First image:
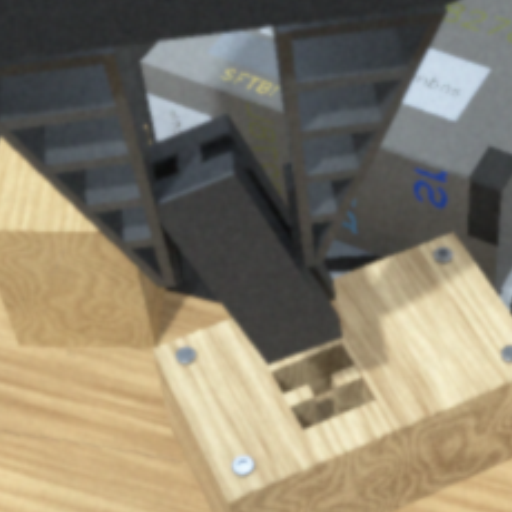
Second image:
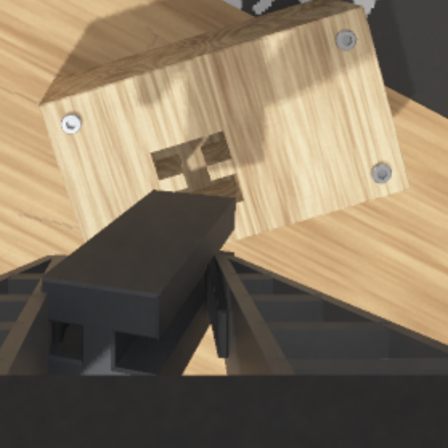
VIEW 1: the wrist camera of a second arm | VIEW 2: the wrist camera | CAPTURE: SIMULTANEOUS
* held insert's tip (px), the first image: x=301, y=322
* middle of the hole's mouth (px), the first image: x=322, y=385
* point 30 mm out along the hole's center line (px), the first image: x=314, y=291
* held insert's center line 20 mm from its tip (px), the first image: x=255, y=255
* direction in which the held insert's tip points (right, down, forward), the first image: [0.34, 0.57, 0.75]
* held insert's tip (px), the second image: x=193, y=234
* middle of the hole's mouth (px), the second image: x=197, y=177
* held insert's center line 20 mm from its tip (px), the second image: x=160, y=274
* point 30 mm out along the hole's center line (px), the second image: x=214, y=232
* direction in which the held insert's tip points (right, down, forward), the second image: [0.32, -0.07, 0.94]
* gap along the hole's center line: 24.6 mm
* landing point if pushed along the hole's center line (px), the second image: x=183, y=189
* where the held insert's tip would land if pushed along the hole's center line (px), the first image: x=309, y=398
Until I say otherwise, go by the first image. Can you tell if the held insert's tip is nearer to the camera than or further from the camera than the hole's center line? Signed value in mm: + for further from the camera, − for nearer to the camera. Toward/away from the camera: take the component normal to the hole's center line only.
-2.8
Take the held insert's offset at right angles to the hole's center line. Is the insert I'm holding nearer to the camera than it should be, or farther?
It's nearer than it should be.
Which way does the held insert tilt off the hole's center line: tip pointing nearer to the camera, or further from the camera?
nearer
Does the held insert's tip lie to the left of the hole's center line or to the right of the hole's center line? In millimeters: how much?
2.8 mm left
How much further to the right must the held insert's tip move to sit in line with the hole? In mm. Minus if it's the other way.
2.8
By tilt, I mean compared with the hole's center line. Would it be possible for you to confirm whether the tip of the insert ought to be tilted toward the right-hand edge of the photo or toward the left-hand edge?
It ought to be tilted toward the left-hand edge.
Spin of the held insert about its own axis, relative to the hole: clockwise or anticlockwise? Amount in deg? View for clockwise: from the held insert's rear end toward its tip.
17.2° clockwise
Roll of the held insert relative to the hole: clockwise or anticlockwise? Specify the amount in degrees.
17.2° clockwise
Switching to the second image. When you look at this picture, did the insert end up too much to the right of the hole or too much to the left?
left
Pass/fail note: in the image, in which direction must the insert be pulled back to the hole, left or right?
Right
